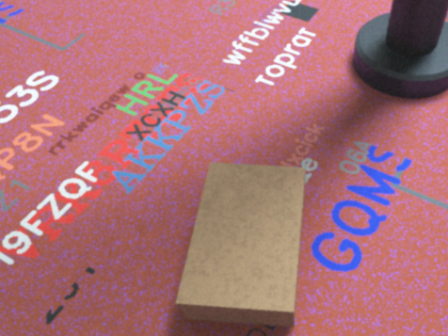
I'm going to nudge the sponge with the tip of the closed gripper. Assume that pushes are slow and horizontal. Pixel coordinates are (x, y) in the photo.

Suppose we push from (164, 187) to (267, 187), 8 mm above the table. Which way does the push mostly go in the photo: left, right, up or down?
right

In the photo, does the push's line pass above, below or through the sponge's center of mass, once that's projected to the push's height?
Above it

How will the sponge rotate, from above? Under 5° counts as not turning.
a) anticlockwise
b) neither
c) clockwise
c
